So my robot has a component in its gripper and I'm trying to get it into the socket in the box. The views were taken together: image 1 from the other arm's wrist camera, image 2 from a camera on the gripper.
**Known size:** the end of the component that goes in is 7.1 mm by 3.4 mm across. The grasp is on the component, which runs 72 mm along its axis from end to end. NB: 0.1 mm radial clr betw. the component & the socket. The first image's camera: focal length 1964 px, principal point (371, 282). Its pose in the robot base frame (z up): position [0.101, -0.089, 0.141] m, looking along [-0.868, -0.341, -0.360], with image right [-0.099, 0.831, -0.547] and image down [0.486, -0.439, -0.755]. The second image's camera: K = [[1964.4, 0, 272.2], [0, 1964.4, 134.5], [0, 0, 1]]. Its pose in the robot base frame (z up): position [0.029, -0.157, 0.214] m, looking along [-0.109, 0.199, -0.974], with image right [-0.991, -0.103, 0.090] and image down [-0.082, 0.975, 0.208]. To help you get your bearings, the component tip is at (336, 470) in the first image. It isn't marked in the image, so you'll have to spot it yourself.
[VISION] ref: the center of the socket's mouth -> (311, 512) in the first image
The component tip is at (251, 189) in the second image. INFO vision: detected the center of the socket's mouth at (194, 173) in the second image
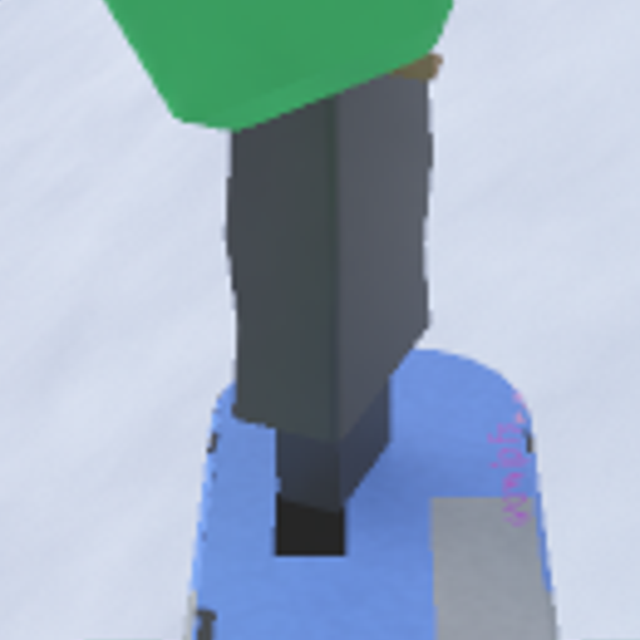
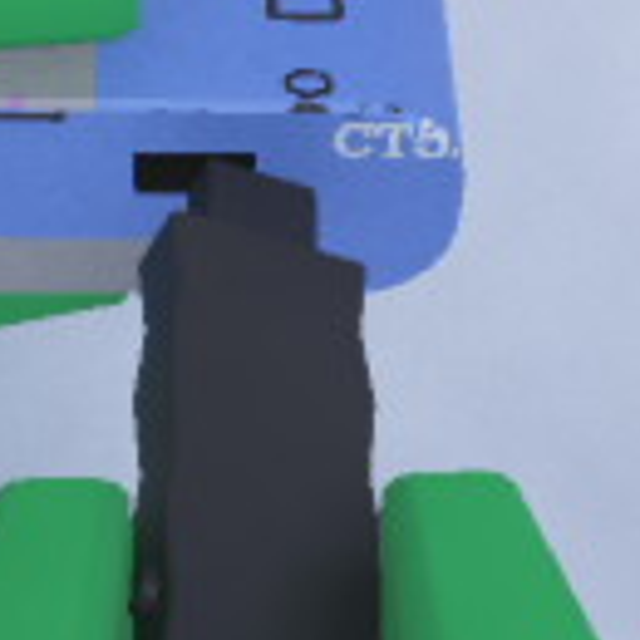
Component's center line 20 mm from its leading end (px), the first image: (332, 121)
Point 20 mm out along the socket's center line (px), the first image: (304, 155)
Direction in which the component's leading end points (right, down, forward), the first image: [0.00, 0.87, 0.49]
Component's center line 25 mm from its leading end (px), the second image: (256, 537)
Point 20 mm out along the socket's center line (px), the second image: (190, 443)
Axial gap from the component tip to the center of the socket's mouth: 0 mm
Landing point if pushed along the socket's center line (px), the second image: (251, 187)
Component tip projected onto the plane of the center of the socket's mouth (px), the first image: (336, 473)
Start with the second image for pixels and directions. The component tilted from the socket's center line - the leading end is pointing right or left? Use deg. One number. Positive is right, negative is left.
0.0
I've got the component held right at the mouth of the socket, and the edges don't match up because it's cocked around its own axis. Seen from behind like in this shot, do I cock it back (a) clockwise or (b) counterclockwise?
b
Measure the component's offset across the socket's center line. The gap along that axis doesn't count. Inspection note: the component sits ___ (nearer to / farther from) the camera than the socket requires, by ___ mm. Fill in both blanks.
Farther from, 1 mm
